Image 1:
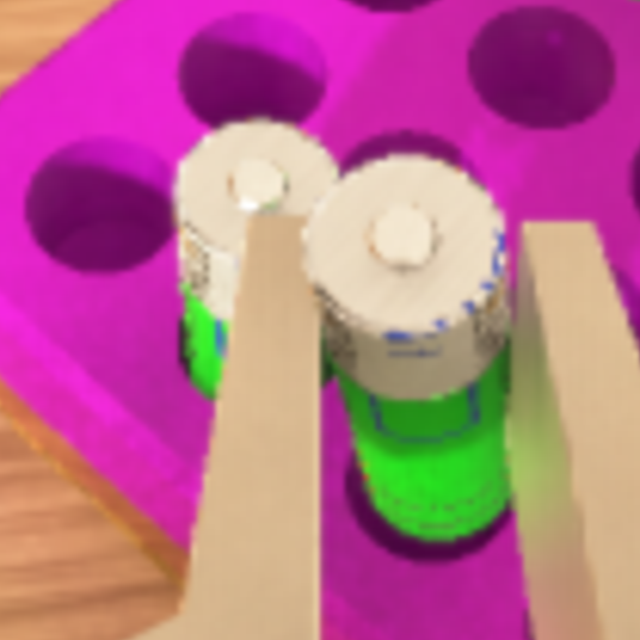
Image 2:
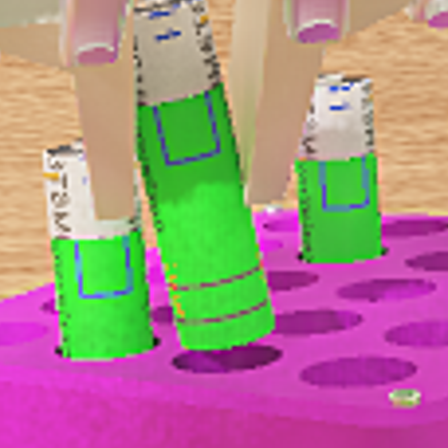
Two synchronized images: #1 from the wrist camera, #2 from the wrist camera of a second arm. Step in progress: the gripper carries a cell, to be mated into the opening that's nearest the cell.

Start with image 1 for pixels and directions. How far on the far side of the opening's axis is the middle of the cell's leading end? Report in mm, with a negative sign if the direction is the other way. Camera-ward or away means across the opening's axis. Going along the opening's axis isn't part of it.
0.4
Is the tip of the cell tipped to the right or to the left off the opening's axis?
Right
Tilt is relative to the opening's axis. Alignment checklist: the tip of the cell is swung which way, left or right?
right
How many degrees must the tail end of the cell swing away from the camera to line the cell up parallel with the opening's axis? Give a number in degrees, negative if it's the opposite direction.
3
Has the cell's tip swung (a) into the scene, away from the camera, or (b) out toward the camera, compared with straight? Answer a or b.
a
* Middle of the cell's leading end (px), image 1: (440, 468)
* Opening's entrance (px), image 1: (431, 483)
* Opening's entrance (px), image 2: (226, 358)
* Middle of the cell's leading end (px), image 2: (228, 336)
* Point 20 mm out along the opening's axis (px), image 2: (215, 225)
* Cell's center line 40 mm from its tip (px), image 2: (169, 73)
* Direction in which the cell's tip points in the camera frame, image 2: [0.24, 0.94, 0.23]
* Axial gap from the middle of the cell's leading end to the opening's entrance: 3.2 mm
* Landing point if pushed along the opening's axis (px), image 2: (230, 357)
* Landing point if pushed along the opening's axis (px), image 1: (438, 480)
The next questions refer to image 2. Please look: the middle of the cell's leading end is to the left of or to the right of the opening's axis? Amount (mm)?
Right, 0.6 mm
